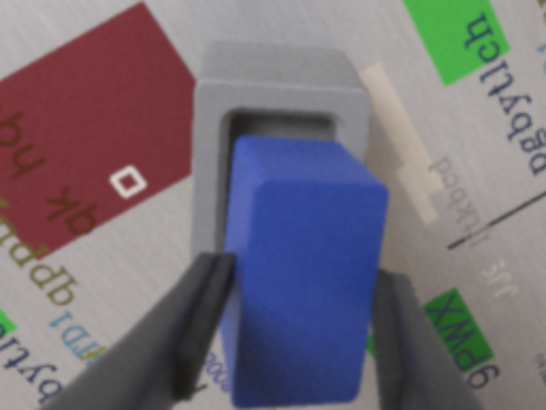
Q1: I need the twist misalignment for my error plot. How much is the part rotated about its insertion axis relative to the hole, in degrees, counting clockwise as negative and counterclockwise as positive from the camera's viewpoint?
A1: -3°
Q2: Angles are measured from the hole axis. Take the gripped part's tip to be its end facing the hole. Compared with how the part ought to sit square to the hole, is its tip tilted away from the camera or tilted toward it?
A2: Away from the camera
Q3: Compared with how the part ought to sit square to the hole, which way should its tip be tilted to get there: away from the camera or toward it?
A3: Toward it
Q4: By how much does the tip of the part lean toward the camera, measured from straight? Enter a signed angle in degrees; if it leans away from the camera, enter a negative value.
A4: -6°
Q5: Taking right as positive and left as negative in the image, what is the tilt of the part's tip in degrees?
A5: -7°
